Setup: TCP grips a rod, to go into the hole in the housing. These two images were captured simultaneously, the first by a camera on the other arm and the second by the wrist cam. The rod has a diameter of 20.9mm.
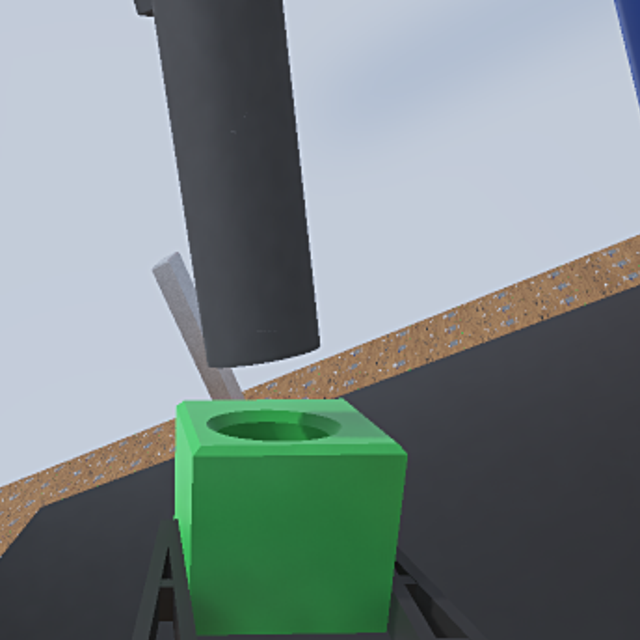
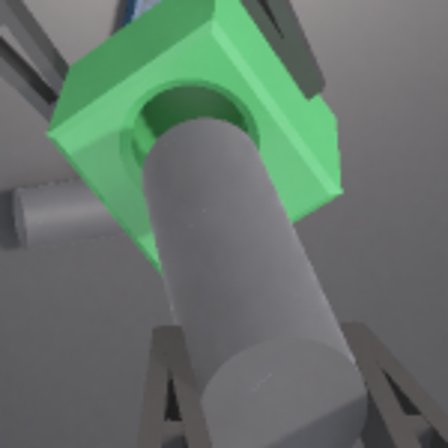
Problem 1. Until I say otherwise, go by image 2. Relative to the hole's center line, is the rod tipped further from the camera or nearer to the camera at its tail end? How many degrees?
5 deg nearer
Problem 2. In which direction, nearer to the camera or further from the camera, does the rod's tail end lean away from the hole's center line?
nearer
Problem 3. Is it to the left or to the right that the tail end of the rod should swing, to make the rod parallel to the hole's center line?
left
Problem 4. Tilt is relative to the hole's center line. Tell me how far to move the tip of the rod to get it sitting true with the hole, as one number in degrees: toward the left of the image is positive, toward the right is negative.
-10°
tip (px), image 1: (263, 355)
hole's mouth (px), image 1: (273, 424)
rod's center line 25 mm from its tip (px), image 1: (244, 212)
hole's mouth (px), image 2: (188, 145)
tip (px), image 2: (201, 176)
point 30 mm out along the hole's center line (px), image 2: (178, 222)
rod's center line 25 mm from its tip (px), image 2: (222, 235)
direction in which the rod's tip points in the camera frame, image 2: [-0.04, -0.50, 0.86]
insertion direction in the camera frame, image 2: [0.13, -0.56, 0.82]
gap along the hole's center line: 12.6 mm
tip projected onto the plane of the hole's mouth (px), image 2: (205, 146)
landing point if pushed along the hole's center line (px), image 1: (259, 422)
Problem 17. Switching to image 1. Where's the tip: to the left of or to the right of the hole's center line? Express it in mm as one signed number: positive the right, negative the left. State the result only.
-2.6
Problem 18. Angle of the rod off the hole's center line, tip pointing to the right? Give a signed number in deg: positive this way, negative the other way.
11
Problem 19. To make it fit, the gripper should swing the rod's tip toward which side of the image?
Left
